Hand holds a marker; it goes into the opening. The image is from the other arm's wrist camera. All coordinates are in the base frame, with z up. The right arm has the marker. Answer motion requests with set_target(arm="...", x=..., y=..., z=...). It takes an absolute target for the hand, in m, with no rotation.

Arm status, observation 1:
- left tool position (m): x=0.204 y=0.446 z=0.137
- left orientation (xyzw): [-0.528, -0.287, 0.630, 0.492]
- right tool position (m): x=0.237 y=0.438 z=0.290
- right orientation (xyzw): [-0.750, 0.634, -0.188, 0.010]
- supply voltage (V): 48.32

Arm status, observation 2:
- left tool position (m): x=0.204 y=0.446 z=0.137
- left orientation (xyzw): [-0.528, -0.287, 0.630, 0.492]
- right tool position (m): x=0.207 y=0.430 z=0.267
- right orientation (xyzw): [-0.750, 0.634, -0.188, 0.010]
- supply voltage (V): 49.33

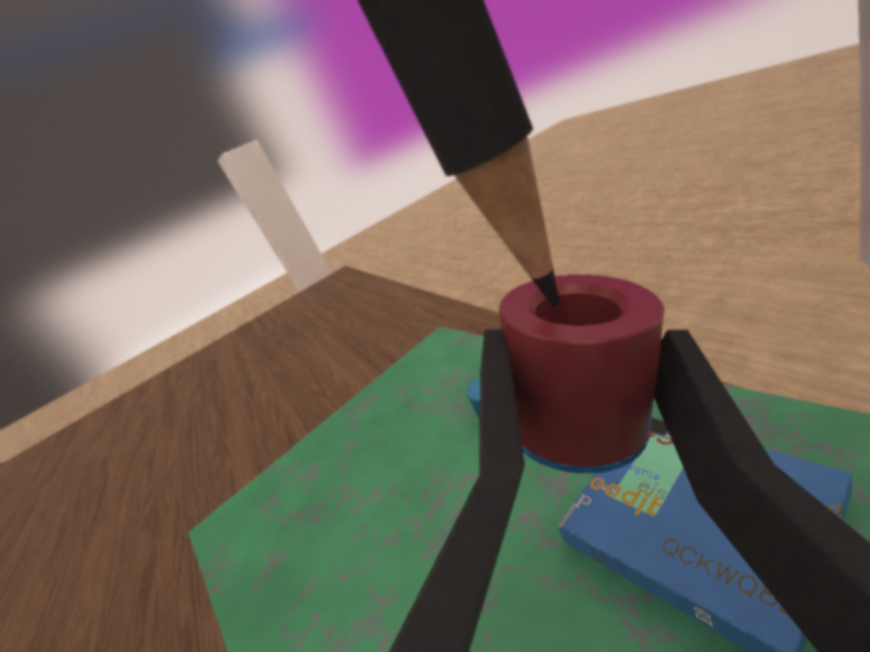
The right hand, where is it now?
x=0.207 y=0.430 z=0.267
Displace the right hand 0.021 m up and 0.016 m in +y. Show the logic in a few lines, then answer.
Now at x=0.207 y=0.430 z=0.267
Move by x=0.000 y=0.016 z=0.021
x: 0.207 + 0.000 = 0.207
y: 0.430 + 0.016 = 0.446
z: 0.267 + 0.021 = 0.288
Answer: set_target(arm="right", x=0.207, y=0.446, z=0.288)
